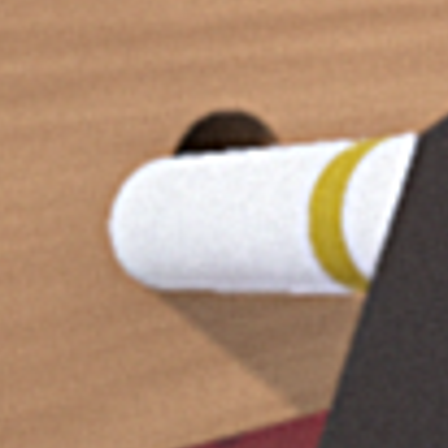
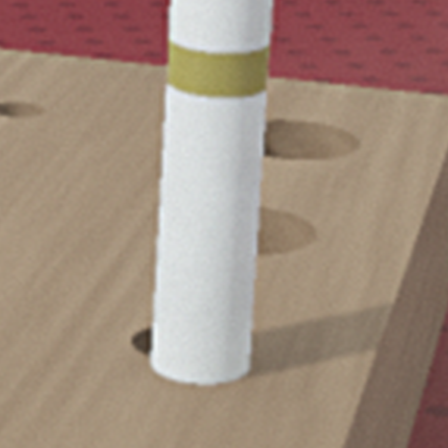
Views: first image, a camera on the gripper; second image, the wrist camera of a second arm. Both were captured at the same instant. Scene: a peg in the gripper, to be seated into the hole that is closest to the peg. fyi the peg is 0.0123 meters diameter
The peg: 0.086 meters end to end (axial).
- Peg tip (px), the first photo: [171, 223]
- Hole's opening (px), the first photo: [228, 173]
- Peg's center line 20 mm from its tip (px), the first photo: [271, 219]
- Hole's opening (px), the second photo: [180, 342]
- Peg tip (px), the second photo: [200, 364]
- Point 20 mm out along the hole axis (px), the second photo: [189, 196]
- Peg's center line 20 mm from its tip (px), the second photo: [209, 214]
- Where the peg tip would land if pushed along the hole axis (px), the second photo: [200, 365]
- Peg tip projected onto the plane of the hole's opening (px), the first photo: [170, 223]
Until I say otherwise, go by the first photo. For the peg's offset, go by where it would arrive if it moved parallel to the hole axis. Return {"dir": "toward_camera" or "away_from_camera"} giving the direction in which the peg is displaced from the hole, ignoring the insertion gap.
{"dir": "toward_camera"}
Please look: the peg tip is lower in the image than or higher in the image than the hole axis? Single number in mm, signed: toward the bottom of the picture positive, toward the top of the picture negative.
+4.6
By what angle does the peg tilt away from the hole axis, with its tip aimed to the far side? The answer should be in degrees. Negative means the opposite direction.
0.0
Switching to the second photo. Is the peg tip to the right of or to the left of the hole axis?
Right
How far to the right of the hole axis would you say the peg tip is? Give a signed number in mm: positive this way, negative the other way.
+2.7
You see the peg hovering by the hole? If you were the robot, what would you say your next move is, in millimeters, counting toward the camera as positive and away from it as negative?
-7.2 mm
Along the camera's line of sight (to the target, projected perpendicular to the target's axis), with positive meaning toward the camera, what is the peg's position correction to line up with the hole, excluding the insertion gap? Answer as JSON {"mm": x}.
{"mm": -7.2}
